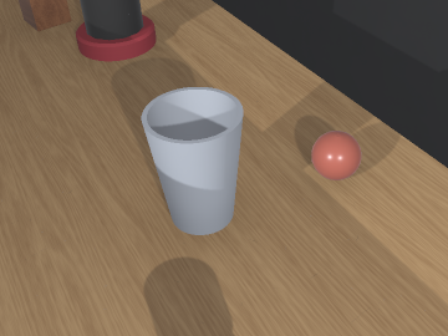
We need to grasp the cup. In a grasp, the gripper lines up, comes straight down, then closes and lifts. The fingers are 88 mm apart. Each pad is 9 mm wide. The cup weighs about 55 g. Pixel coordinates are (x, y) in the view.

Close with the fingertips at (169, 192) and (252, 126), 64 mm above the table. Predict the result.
It's held firmly, and lifts cleanly.
